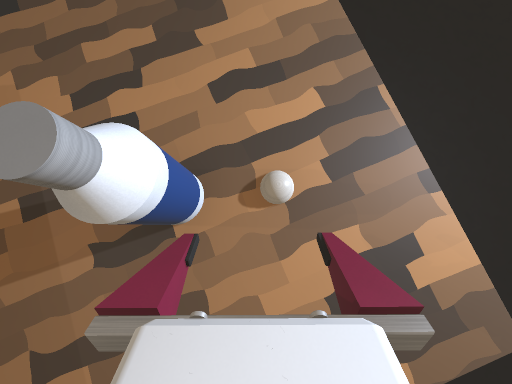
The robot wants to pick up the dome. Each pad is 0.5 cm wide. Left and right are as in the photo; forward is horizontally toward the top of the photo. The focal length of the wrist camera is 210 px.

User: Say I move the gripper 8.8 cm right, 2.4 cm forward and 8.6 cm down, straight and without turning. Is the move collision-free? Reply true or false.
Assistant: true

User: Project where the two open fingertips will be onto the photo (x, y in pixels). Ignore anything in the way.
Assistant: (319, 205) and (384, 204)

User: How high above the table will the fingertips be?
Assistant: 1.4 cm
